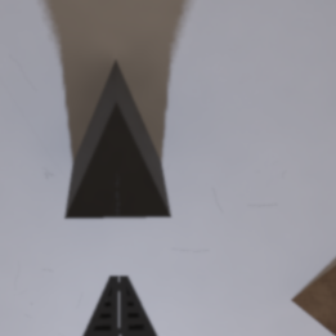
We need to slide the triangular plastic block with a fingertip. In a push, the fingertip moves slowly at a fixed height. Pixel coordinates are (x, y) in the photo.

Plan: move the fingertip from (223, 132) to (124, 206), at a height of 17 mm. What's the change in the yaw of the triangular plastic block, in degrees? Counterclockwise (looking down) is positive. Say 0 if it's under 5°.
-55

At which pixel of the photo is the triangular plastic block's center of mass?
(117, 156)
